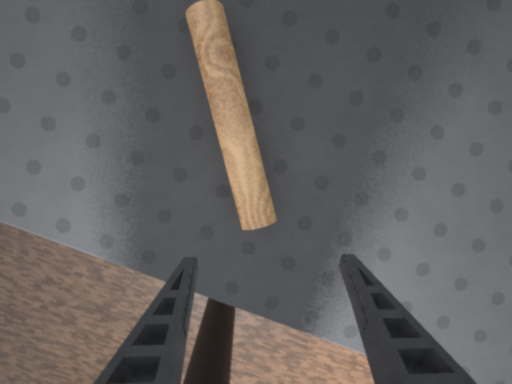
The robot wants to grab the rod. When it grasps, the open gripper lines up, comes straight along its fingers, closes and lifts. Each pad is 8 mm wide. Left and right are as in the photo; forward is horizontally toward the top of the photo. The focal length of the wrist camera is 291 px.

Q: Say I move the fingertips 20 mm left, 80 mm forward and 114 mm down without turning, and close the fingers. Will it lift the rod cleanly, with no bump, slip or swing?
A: Yes.

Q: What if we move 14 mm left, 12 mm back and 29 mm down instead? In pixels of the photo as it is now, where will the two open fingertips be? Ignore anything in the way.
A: [181, 267] and [299, 264]

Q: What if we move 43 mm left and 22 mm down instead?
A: [122, 250] and [246, 248]

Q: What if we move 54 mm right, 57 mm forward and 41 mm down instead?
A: [300, 145] and [410, 144]

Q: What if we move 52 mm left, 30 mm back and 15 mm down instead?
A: [102, 310] and [230, 307]

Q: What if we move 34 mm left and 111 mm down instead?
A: [179, 220] and [258, 218]

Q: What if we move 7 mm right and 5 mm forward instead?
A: [213, 252] and [355, 250]

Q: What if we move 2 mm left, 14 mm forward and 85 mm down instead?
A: [214, 207] and [302, 205]

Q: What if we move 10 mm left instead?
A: [175, 263] and [318, 260]
